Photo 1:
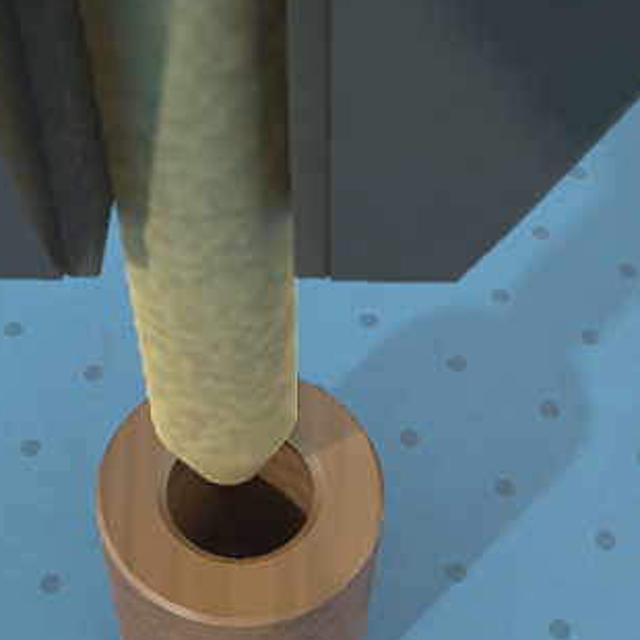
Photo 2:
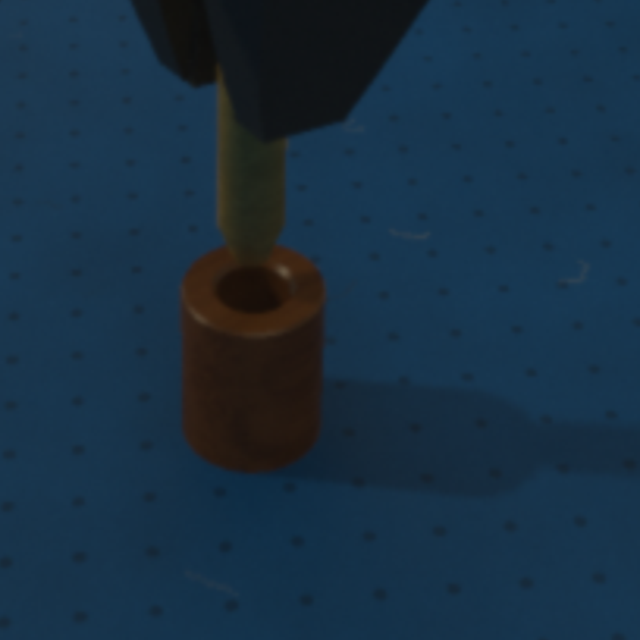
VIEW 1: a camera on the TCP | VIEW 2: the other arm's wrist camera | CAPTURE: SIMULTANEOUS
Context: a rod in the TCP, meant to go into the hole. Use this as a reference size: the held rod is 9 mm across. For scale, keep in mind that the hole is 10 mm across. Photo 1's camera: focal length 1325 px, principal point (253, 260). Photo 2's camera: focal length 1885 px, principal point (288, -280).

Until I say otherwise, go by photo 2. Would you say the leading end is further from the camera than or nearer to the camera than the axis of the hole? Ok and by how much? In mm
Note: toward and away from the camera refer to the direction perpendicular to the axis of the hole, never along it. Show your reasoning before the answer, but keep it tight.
Photo 2: leading end at (251, 256), hole at (253, 285)
Photo 1: leading end at (228, 451), hole at (240, 485)
Let g be the gap along the axis, d the offset away from photo 2's camera, and s the offset to the right in photo 2
s ≈ -0.4 mm
In photo 2 it looks 3.8 mm out along the axis: 0.78 g + 0.63 d = 3.8
In photo 1 it looks -0.7 mm across the axis (right is positive): -0.77 d + 0.63 s = -0.7
Solving: g = 4.4 mm, d = 0.6 mm
Final answer: 0.6 mm further

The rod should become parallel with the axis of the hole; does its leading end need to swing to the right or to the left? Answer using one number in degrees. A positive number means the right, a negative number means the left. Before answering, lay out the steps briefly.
Leading end at (251, 256)
10 mm back along its center line: (251, 192)
If it were straight, that would be at (252, 194)
The difference has a component of 0.6 px to the left
At about 7.55 px/mm, that's 0.6 / 7.55 = 0.1 mm
Its top leans asin(0.1 / 10) = 1° that way, so its leading end points to the right
Final answer: -1

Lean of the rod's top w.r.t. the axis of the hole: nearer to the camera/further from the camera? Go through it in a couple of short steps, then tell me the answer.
Leading end at (251, 256)
10 mm back along its center line: (251, 192)
If it were straight, that would be at (252, 194)
The difference has a component of 1.6 px further from the camera
At about 4.61 px/mm, that's 1.6 / 4.61 = 0.3 mm
Its top leans asin(0.3 / 10) = 2° that way, so its leading end points nearer to the camera
Final answer: further
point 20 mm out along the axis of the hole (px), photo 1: (237, 309)
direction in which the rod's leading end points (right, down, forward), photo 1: [0.03, 0.63, 0.78]
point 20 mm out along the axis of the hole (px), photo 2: (255, 161)
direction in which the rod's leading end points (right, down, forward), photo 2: [-0.01, 0.94, 0.35]
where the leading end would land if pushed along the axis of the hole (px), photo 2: (250, 282)
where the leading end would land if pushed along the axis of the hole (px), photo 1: (229, 484)

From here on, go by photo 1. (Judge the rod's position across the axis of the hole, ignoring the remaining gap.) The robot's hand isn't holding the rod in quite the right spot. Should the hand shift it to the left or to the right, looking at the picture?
It should shift it to the right.

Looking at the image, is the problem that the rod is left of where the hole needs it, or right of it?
It's left of it.

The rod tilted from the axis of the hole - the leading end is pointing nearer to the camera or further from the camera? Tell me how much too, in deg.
1° nearer
